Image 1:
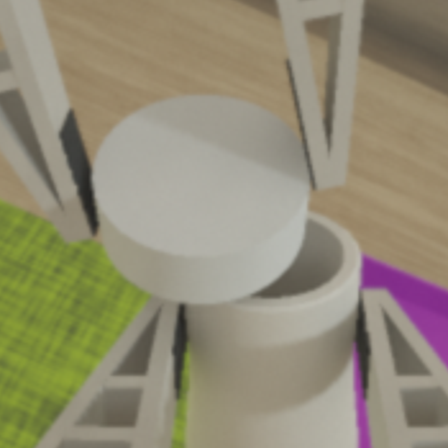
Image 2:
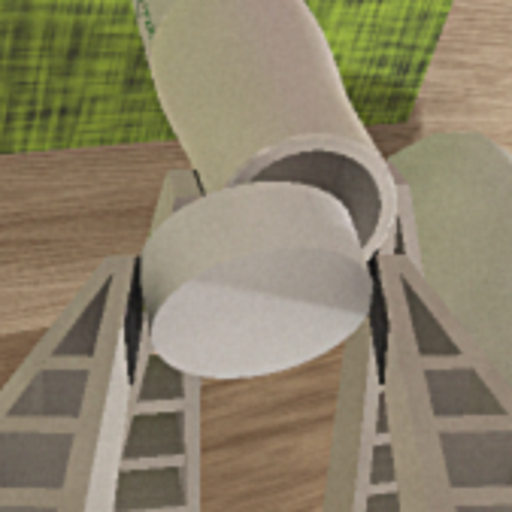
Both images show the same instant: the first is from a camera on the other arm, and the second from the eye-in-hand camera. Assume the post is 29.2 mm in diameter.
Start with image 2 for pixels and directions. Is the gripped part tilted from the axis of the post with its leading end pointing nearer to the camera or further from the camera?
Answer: Nearer

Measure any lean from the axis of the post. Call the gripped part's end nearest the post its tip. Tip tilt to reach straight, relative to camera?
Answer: 16.9° away from the camera.

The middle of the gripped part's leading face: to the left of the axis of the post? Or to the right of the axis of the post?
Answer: Left

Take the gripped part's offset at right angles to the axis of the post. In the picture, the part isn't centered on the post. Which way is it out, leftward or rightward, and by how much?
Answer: Leftward, 10.4 mm
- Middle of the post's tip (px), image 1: (271, 252)
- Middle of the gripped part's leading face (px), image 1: (202, 219)
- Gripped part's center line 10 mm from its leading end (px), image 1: (201, 176)
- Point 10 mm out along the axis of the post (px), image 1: (271, 200)
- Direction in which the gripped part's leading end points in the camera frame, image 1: [-0.05, 0.61, 0.79]
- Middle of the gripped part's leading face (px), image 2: (246, 252)
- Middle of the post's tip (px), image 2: (307, 217)
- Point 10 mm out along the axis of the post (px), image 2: (323, 255)
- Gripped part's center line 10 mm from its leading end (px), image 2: (261, 308)
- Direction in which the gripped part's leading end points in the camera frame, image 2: [-0.21, -0.78, 0.59]
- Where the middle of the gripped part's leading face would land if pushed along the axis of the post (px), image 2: (237, 226)
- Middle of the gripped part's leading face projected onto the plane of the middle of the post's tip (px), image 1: (204, 255)

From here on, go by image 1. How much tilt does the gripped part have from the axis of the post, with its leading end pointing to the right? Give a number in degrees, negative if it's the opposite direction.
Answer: -1.9

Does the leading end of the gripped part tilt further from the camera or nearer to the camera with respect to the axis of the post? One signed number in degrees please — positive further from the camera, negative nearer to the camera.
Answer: 17.2

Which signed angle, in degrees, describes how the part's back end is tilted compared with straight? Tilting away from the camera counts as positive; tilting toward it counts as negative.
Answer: -17.2°
